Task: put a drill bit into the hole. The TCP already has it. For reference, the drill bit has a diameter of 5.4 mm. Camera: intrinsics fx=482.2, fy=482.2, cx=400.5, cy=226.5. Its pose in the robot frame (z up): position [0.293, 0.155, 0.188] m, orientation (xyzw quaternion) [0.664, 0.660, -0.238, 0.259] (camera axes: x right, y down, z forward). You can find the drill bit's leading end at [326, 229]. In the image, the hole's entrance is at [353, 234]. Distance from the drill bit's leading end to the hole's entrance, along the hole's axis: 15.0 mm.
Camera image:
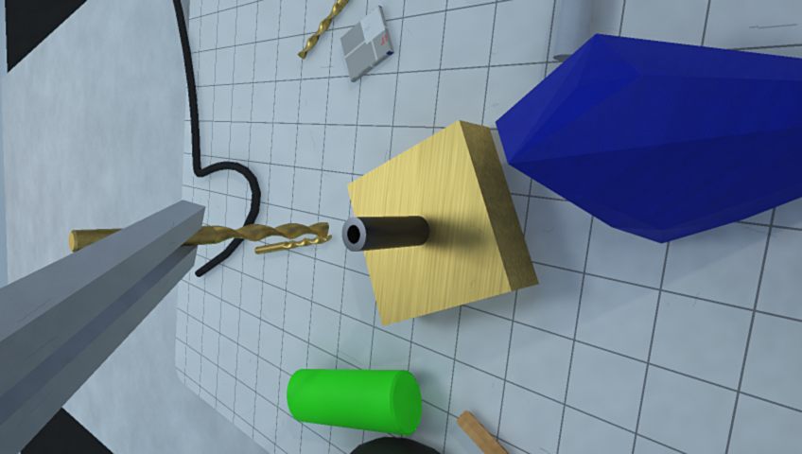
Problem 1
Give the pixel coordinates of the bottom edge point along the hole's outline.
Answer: [354, 243]
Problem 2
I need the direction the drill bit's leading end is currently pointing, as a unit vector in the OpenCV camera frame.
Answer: [0.66, -0.03, 0.75]
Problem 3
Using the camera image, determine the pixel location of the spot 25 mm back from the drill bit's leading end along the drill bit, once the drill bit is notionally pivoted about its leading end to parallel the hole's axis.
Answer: [264, 232]
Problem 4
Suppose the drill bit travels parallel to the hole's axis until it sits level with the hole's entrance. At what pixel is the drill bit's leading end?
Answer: [357, 228]
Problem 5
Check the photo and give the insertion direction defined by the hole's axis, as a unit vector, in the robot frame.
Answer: [0.00, 0.00, -1.00]
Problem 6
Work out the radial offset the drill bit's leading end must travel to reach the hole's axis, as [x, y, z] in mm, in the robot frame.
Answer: [2.3, -2.1, 0.0]
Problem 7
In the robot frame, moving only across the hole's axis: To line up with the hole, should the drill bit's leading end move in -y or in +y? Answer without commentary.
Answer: -y
